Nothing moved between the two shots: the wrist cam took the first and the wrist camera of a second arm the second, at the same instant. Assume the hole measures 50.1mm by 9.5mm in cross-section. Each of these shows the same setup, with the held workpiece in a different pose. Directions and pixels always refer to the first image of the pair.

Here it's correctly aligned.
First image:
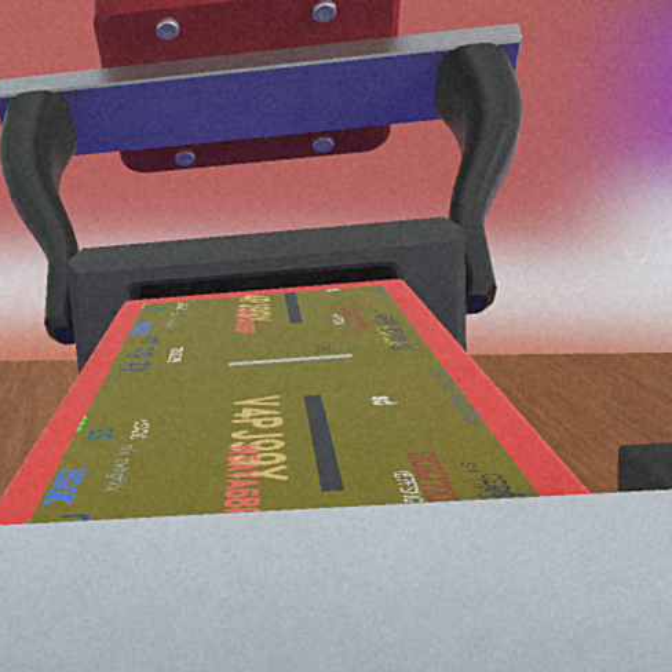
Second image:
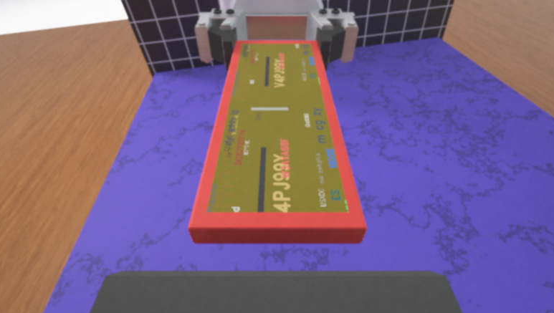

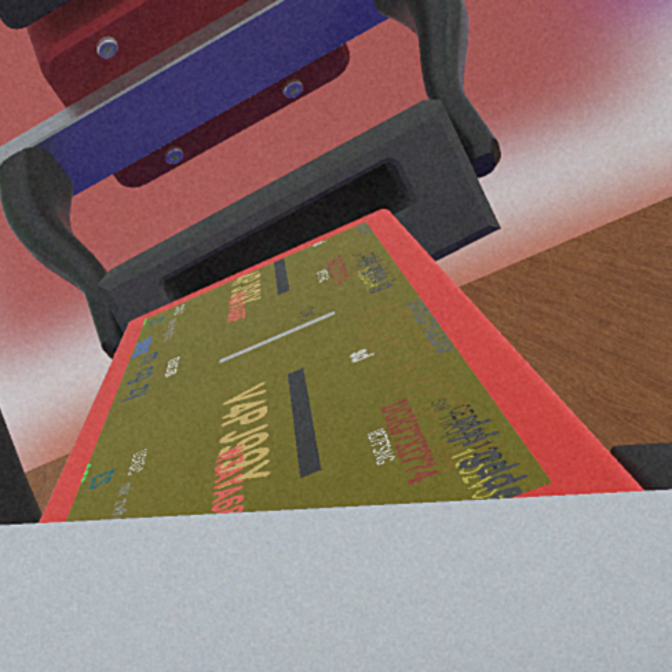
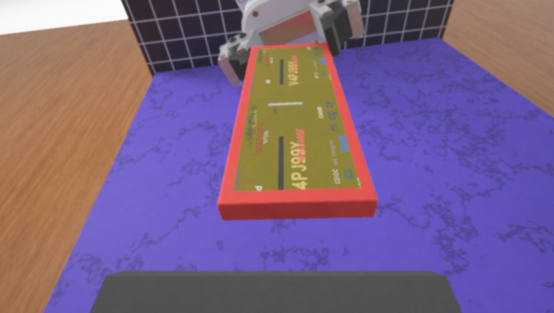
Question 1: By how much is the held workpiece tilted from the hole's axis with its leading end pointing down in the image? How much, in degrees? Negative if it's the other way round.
-2

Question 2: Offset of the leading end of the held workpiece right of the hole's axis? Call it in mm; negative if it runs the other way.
-4.3

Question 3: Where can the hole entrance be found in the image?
(284, 245)

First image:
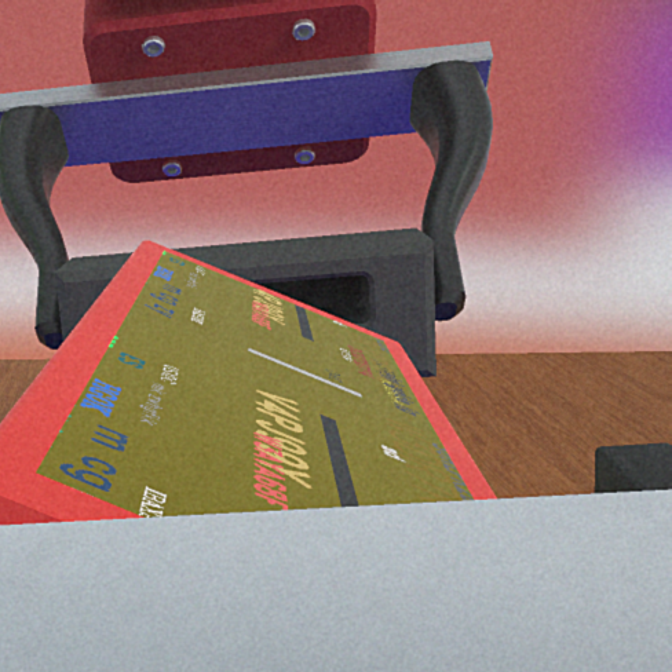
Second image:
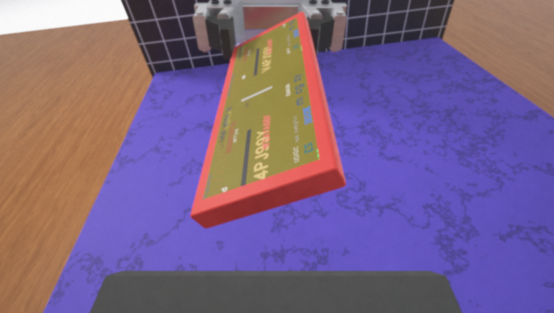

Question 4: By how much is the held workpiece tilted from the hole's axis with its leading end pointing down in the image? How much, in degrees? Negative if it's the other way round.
0

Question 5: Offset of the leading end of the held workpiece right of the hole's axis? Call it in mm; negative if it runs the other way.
3.9

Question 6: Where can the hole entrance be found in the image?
(241, 309)

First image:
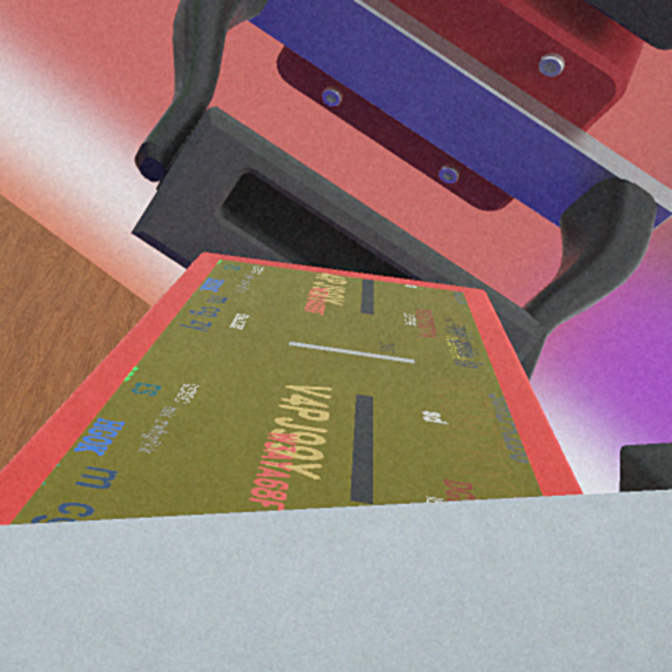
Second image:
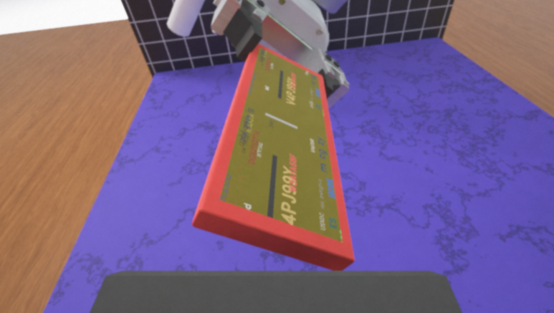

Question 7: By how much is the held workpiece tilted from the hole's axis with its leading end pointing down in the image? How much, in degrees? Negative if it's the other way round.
-1

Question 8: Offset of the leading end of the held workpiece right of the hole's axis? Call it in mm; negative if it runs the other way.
-1.9

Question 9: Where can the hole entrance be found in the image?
(344, 266)

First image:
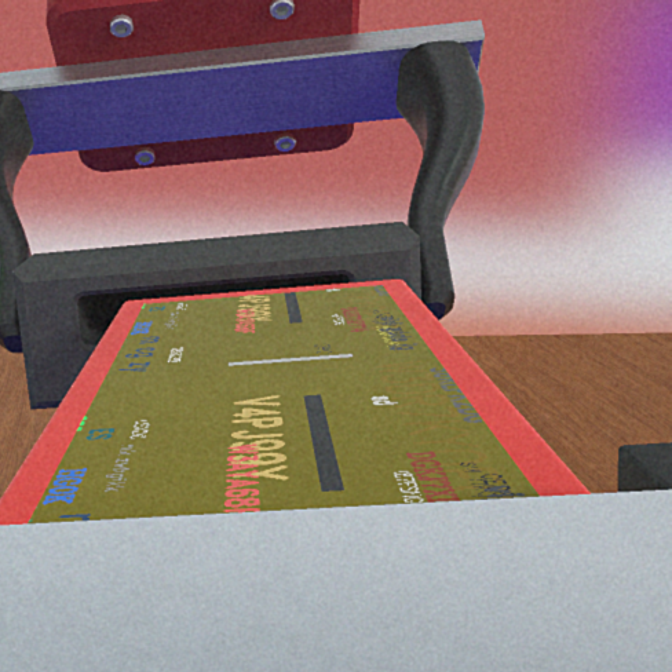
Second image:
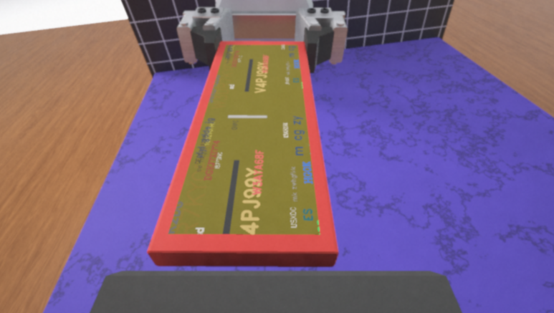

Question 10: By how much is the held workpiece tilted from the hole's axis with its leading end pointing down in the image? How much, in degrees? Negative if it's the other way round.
1

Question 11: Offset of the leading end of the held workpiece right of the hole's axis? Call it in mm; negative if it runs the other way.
8.9

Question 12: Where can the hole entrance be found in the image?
(213, 311)

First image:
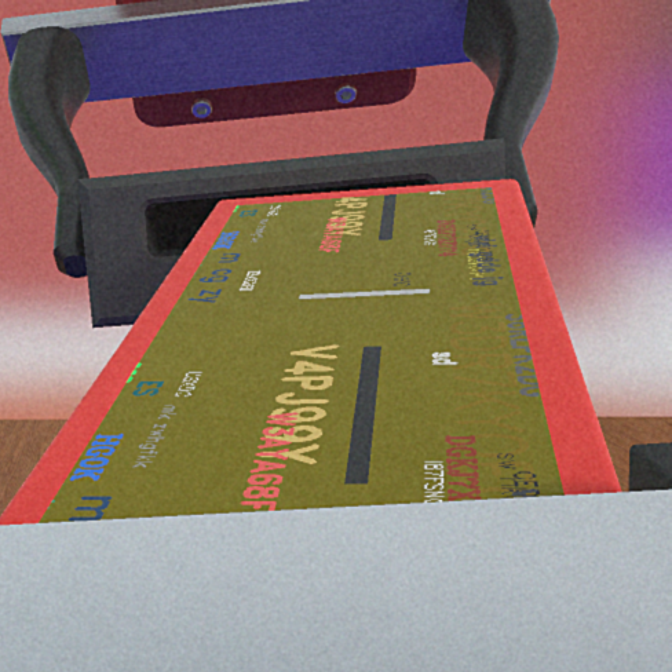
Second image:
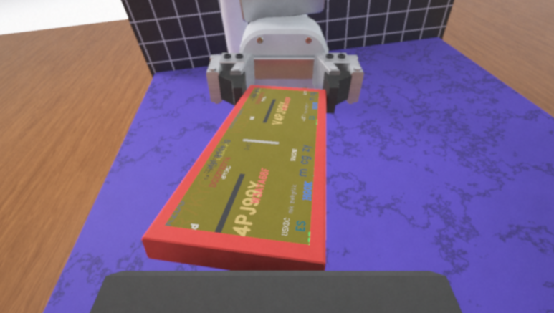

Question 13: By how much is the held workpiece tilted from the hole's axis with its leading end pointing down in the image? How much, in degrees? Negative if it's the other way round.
-12

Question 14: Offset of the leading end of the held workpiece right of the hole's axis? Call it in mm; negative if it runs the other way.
12.4

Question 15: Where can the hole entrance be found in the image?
(287, 218)
